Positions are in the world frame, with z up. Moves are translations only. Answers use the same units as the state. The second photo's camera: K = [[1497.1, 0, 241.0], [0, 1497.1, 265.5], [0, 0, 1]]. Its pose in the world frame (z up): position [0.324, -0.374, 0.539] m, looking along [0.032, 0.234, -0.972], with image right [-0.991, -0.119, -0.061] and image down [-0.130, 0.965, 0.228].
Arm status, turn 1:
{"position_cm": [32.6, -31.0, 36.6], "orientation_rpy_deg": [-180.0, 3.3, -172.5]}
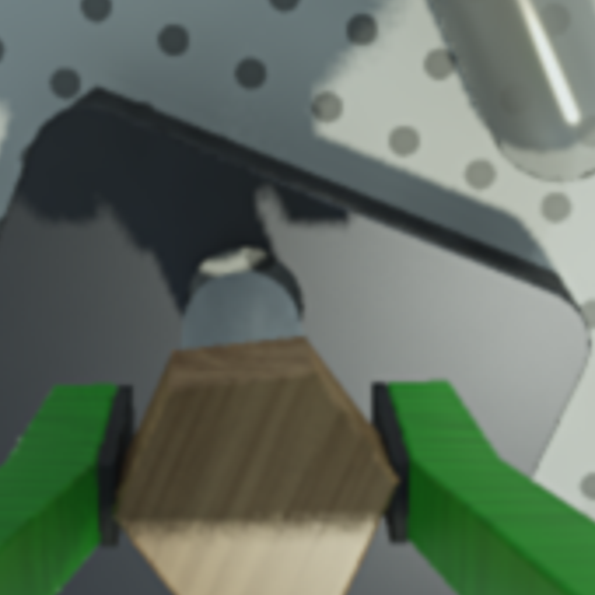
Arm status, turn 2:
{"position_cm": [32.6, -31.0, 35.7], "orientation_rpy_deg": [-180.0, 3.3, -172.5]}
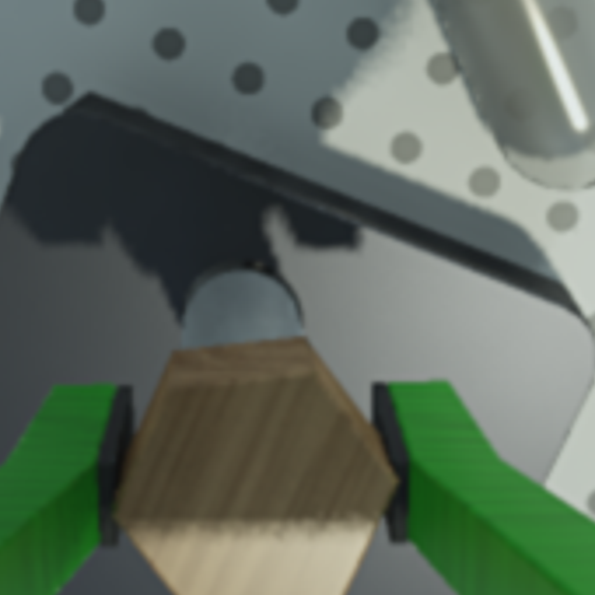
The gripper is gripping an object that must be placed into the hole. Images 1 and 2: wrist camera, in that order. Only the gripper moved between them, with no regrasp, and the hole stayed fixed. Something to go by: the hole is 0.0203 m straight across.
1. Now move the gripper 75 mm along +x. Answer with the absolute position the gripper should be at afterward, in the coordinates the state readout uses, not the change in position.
[40.1, -31.0, 35.7]

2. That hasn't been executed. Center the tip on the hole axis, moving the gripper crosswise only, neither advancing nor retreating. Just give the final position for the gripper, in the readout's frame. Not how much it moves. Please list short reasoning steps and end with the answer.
Now at [32.6, -31.0, 35.7]
Move by [0.0, -0.1, 0.0]
x: 32.6 + 0.0 = 32.6
y: -31.0 - 0.1 = -31.1
z: 35.7 + 0.0 = 35.7
Answer: [32.6, -31.1, 35.7]
